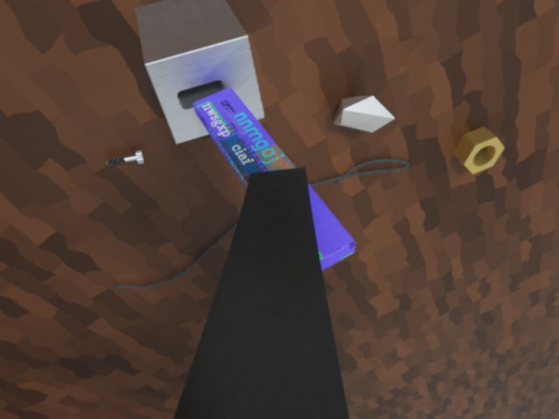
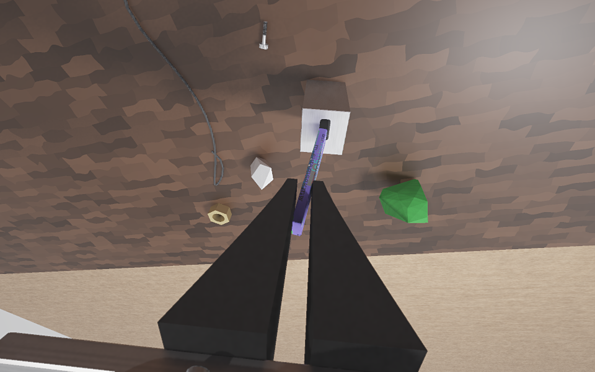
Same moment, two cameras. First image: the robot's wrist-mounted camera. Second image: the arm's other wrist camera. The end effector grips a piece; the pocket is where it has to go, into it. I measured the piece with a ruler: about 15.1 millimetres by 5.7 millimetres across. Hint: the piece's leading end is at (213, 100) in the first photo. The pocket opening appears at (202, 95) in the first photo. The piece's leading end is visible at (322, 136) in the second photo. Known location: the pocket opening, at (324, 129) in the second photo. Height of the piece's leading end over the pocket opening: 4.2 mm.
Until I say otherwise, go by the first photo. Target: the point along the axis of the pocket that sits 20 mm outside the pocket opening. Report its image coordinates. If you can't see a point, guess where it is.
(211, 123)
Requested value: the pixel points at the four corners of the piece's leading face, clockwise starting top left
(192, 102), (231, 86), (234, 99), (196, 115)
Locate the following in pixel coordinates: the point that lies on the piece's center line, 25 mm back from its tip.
(244, 142)
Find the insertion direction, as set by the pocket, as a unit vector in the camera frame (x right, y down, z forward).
[-0.29, -0.65, 0.70]
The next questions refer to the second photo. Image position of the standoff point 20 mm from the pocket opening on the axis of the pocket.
(324, 144)
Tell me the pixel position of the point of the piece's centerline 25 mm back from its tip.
(315, 161)
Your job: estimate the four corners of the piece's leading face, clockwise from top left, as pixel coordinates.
(319, 127), (327, 129), (325, 145), (317, 143)
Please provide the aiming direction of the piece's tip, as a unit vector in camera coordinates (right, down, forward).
[0.24, -0.78, 0.58]
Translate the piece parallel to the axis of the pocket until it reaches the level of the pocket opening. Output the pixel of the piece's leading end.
(322, 133)
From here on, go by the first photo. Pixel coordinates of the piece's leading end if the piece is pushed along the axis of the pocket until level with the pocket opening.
(211, 95)
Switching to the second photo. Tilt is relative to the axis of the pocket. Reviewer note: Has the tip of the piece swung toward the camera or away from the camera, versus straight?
The tip has swung 10° toward the camera.
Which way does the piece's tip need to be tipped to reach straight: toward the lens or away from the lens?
Away from the lens, by 10°.
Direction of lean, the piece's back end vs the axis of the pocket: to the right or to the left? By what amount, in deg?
10 degrees left
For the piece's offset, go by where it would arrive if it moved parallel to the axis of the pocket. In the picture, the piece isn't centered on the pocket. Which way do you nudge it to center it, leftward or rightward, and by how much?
Rightward, 1 mm
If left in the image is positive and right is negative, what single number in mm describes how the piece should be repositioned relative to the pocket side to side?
-1 mm
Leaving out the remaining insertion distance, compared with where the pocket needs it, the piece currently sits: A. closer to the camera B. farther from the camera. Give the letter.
B
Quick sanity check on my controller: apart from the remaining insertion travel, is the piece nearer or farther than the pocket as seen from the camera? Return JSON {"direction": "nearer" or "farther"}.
{"direction": "farther"}
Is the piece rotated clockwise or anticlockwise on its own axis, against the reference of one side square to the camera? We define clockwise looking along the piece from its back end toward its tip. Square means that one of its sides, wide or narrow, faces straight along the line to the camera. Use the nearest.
anticlockwise
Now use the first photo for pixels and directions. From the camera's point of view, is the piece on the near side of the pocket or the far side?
The far side.
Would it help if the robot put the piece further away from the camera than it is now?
No
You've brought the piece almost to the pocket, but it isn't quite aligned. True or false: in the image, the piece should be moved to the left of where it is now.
True
